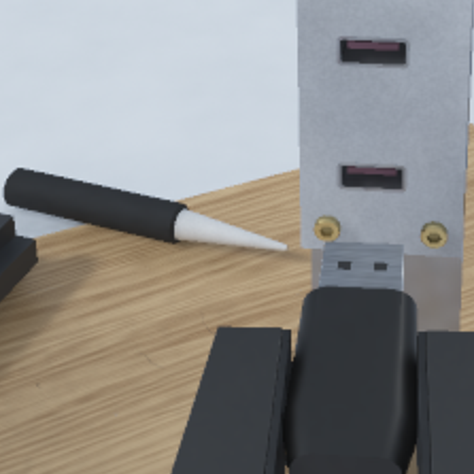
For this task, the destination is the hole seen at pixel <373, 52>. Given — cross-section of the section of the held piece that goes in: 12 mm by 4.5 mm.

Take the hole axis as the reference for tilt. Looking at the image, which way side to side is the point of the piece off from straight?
Left
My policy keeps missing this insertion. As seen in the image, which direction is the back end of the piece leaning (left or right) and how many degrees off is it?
Right, 1.7 degrees
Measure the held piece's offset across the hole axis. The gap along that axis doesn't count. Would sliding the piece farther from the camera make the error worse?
Yes
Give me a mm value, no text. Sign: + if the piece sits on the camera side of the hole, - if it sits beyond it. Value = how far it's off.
-13
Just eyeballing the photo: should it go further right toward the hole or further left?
It should go further left.
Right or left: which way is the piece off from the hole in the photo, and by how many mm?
Right, 4 mm
